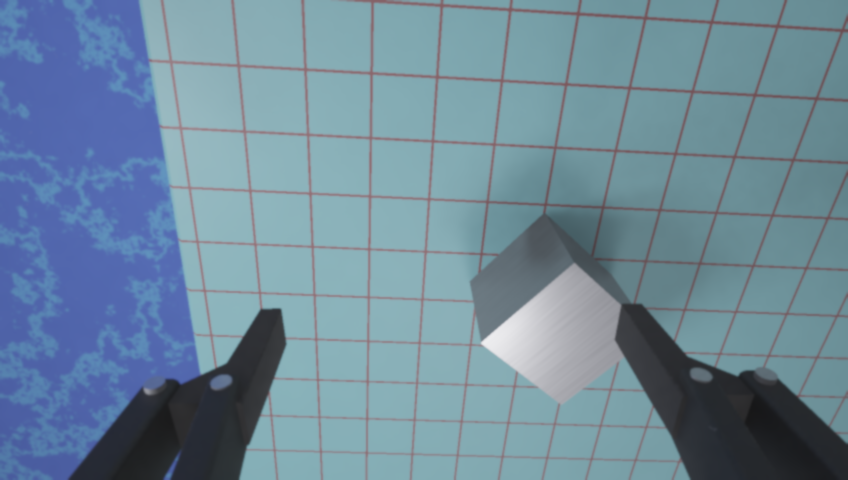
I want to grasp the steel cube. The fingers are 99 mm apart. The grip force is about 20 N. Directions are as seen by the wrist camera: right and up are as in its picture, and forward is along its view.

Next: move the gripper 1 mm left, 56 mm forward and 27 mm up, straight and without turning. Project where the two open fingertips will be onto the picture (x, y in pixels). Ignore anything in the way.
(319, 237) and (563, 234)

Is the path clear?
No.

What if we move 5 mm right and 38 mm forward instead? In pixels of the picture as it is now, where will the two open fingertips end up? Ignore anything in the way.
(325, 309) and (592, 306)

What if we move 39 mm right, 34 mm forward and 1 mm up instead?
(416, 309) and (688, 305)
